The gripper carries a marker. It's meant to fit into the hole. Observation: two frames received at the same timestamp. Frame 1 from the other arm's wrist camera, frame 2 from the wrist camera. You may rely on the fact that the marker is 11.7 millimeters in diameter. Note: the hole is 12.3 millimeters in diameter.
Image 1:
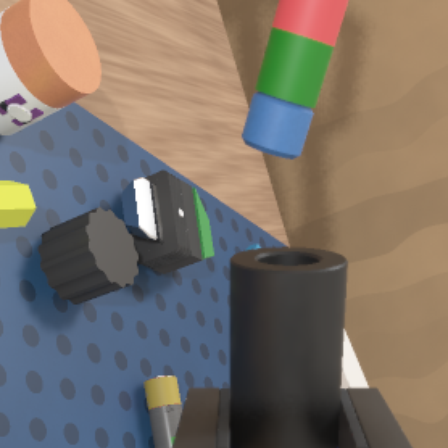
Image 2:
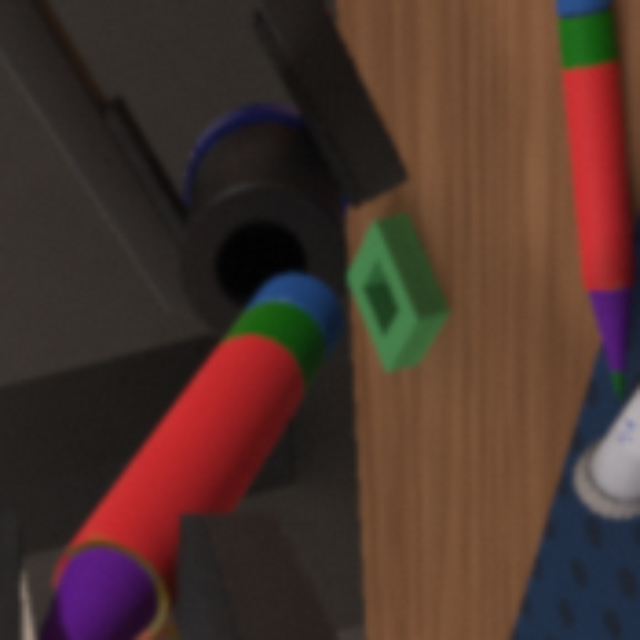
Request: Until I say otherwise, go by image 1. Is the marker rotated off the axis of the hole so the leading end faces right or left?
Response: left
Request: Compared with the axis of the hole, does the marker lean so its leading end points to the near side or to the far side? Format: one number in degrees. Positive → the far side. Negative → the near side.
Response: 2
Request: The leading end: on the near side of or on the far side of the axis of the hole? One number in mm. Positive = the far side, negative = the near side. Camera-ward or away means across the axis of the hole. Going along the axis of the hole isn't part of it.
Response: 3
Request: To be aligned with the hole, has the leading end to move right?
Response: yes
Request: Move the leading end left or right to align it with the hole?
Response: right
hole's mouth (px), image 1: (288, 258)
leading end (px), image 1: (269, 151)
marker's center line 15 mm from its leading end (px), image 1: (293, 68)
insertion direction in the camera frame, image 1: [0.00, 0.92, 0.39]
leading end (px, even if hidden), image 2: (299, 314)
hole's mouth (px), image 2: (262, 266)
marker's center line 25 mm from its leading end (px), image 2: (243, 397)
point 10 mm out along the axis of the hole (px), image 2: (261, 287)
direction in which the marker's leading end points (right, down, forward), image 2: [0.40, -0.48, 0.78]
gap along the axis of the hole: 20 mm
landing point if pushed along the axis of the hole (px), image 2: (298, 271)
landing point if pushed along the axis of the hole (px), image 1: (268, 254)
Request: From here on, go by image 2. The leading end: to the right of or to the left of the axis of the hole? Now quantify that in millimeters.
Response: 5 mm right
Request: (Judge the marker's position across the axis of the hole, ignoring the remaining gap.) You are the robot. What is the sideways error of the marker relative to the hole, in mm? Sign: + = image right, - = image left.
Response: +5 mm
